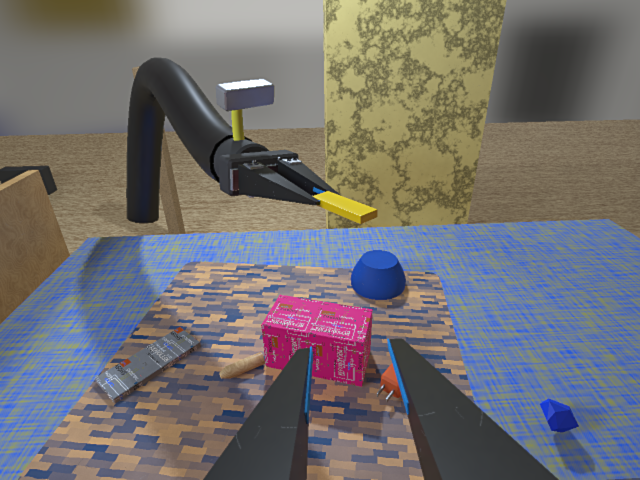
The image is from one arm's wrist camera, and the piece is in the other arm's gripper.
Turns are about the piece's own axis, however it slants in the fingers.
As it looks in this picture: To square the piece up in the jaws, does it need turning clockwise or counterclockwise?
Clockwise
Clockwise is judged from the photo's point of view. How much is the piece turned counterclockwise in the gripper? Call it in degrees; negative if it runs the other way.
+6
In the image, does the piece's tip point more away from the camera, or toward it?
Toward
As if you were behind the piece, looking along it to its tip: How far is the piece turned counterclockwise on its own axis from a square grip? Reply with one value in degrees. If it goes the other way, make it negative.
-6
